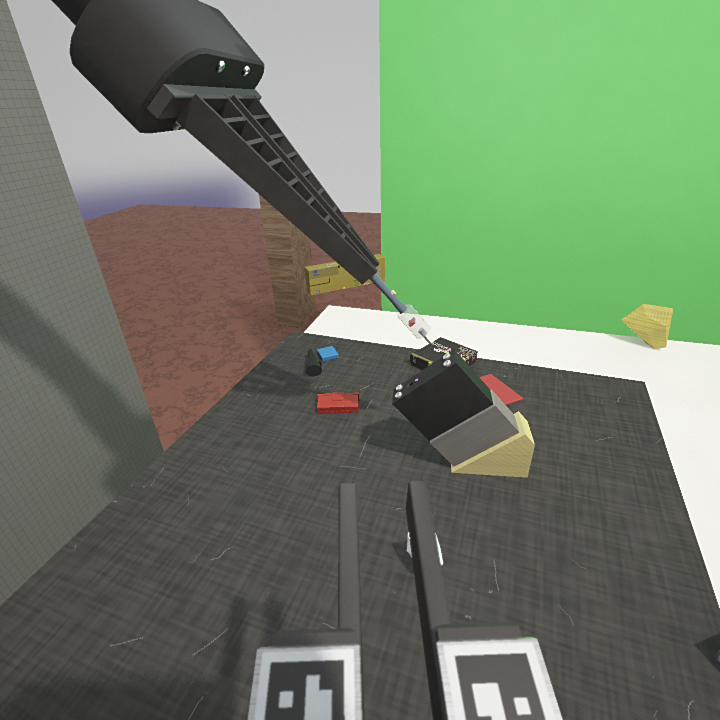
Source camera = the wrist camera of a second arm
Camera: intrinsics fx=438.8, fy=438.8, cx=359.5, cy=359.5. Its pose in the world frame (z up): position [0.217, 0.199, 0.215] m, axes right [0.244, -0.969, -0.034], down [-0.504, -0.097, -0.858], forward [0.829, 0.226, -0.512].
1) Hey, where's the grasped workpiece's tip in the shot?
[431, 341]

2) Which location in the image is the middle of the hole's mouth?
[410, 384]

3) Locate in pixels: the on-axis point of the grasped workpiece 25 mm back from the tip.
[406, 313]

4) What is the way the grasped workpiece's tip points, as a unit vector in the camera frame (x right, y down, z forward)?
[0.67, 0.68, 0.30]

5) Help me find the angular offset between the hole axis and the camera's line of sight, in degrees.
65 degrees

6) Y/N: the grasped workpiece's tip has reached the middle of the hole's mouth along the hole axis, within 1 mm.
No

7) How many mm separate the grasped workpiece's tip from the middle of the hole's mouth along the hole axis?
8 mm

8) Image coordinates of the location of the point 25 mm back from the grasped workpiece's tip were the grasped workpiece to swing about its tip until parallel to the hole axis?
[406, 313]

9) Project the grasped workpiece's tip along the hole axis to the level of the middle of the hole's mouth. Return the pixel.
[439, 350]

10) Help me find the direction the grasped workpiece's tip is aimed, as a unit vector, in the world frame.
[0.07, -0.65, -0.76]

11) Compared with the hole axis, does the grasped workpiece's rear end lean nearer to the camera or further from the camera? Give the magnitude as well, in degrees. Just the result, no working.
0 degrees

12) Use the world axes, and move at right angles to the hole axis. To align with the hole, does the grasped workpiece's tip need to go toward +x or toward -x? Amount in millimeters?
-x, 19 mm

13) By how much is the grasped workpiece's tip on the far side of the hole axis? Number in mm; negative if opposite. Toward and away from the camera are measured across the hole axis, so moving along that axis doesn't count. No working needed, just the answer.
7

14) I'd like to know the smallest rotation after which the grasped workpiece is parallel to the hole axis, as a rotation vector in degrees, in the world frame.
[0, 0, 0]

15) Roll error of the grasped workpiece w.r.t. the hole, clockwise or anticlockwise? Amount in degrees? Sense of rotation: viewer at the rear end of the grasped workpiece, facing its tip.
Unclear from this view: probably between 26 degrees clockwise and 43 degrees anticlockwise. A closer look or another angle would help.
